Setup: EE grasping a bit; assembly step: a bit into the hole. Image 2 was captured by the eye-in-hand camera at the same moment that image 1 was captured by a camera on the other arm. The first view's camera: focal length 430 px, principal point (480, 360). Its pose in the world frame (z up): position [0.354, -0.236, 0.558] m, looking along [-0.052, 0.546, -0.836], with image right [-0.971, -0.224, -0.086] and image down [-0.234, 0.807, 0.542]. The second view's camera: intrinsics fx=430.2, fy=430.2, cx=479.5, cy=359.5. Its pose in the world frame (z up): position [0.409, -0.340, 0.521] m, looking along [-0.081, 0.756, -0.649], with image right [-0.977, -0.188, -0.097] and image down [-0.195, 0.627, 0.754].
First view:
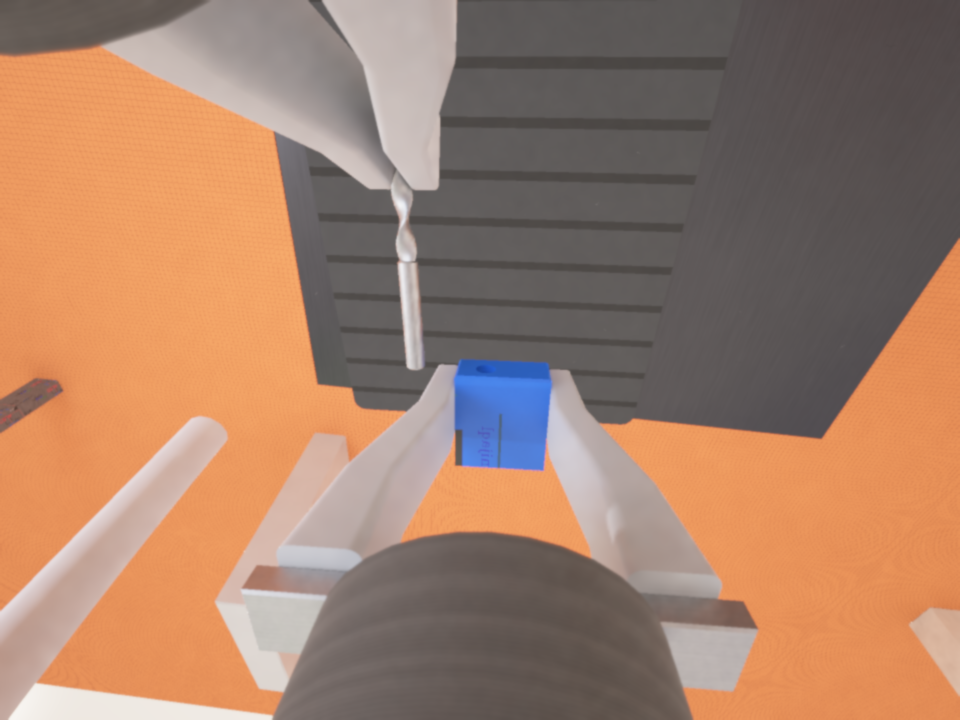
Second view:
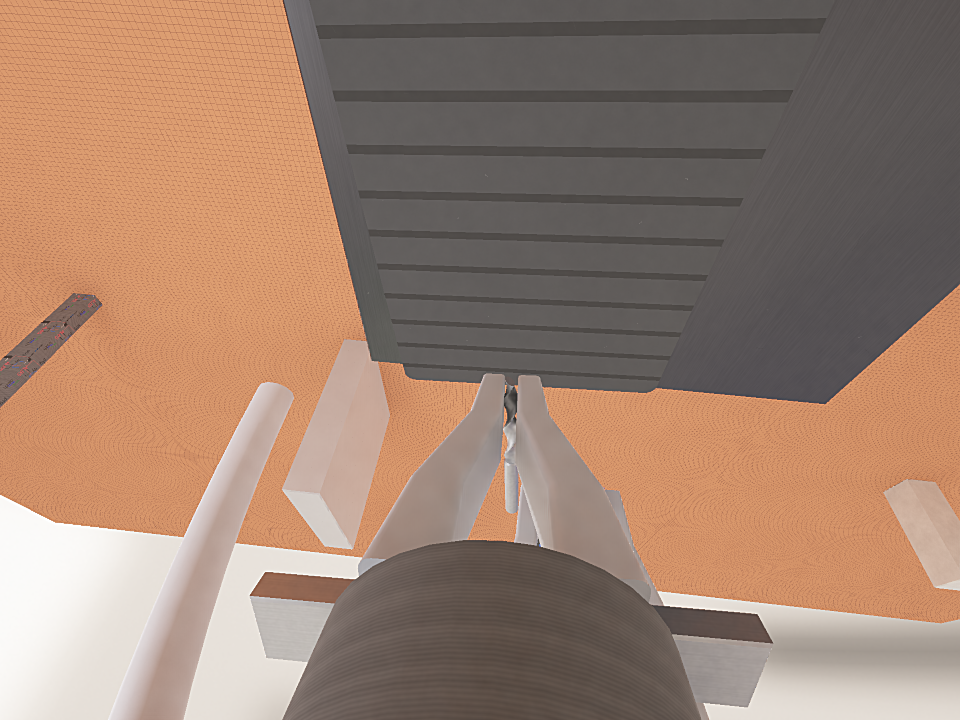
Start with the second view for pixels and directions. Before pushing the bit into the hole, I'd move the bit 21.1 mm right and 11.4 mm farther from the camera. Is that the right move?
No. Tilt the bit's rear end 2 degrees right, pivoting on its leading end. Then make that move, and push it straight in.
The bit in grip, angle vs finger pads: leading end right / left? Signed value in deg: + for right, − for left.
2
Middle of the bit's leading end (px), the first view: (416, 367)
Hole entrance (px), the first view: (485, 369)
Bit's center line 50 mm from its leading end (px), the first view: (402, 203)
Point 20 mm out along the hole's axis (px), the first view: (487, 313)
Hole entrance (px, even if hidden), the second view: (559, 498)
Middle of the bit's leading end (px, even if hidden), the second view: (512, 508)
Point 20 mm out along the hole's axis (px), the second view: (563, 473)
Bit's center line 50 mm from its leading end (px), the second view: (510, 432)
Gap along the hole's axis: 3.7 mm
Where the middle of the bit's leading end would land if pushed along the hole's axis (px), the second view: (511, 512)
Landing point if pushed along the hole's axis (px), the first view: (416, 377)
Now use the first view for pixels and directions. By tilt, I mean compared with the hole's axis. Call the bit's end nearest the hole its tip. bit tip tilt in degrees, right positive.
2
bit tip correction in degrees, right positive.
-2
